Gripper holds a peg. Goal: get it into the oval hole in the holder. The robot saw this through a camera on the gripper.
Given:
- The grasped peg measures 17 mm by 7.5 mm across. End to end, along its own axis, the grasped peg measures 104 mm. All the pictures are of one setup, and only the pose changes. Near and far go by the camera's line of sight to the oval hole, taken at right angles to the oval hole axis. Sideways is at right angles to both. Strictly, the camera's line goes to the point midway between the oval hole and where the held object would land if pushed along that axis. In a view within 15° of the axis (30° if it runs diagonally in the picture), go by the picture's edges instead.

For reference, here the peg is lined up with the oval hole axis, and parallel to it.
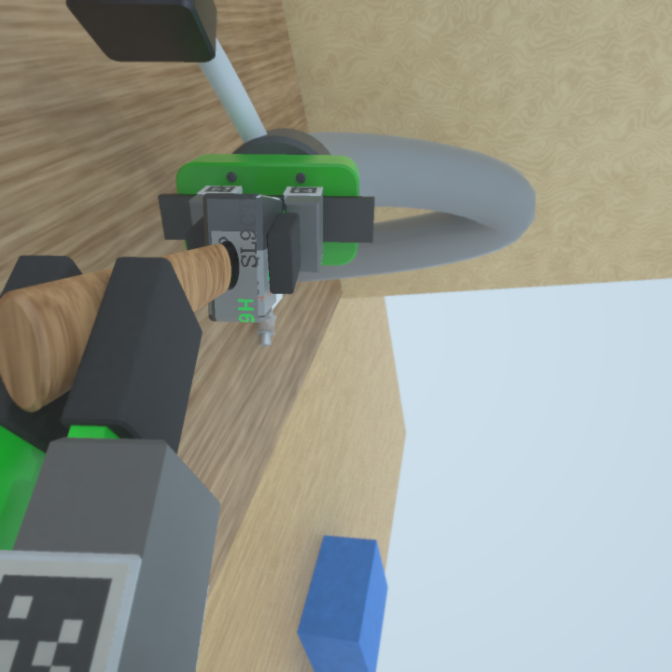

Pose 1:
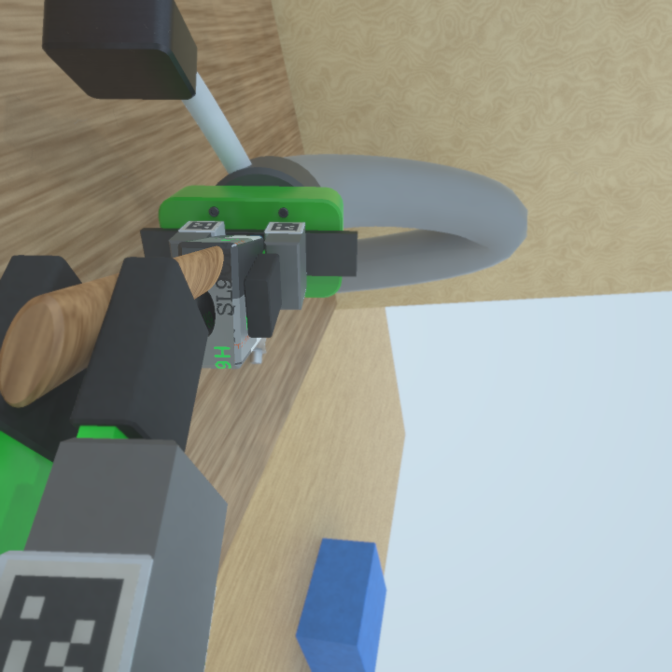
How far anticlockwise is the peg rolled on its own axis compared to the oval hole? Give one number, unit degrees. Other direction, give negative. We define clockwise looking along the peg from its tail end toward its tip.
-24.5

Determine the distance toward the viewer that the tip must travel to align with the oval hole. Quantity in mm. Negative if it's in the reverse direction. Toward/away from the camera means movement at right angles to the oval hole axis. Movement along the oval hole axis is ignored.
-11.8

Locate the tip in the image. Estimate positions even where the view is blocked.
(210, 269)

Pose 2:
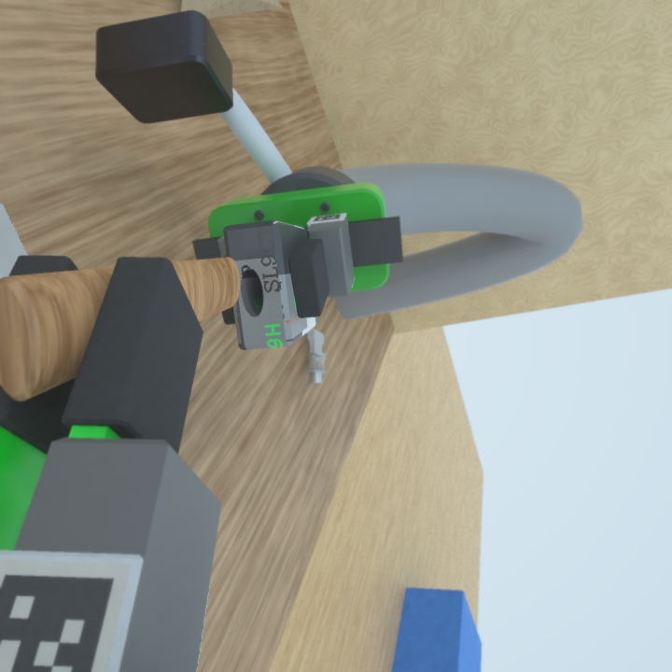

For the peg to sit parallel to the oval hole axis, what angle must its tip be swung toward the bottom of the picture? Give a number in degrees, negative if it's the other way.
1.9

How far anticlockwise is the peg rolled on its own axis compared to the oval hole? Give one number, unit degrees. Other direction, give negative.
-7.1

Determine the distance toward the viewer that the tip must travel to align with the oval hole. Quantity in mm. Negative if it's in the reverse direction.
3.0

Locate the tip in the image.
(229, 282)

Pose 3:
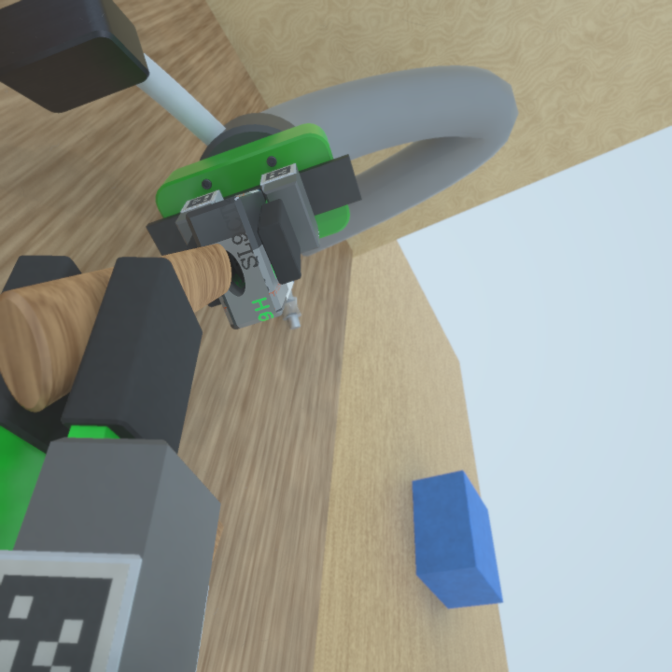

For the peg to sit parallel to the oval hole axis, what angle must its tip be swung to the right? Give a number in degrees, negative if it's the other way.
-1.6

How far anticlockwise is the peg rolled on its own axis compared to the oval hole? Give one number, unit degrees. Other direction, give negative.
-14.3

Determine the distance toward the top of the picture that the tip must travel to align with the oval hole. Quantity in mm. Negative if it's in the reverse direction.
-4.2

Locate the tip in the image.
(220, 268)

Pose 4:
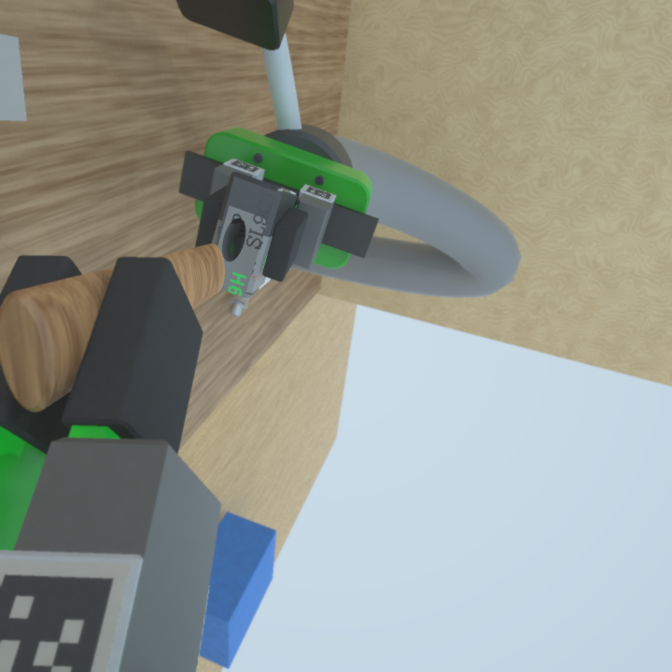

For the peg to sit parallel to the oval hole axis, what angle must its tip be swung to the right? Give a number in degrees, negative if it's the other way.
1.5

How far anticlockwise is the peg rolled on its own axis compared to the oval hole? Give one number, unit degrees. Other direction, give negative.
18.3

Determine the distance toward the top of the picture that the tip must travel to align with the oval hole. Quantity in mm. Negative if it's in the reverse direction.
7.9

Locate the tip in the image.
(214, 268)

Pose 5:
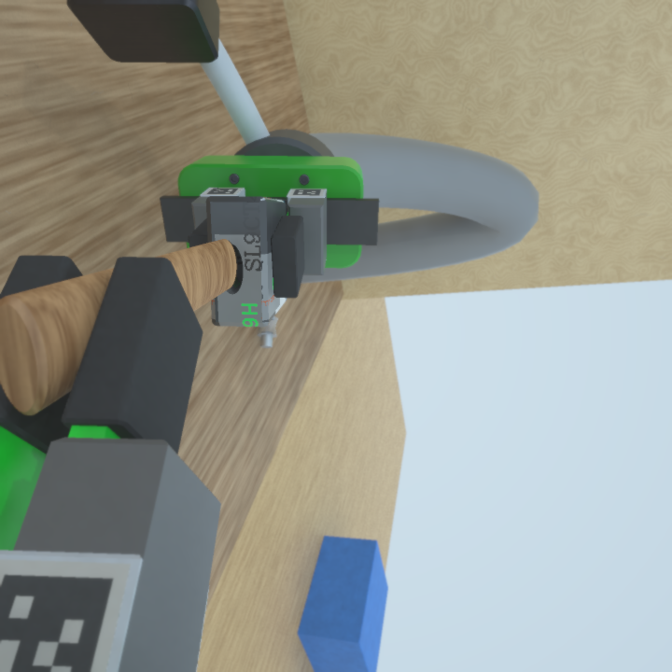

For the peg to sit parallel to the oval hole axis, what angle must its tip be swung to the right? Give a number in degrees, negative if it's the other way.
-1.4

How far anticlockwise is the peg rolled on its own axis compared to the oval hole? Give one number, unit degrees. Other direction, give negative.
0.0

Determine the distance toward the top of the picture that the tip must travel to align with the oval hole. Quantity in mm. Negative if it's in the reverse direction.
-2.6

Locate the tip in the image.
(226, 264)
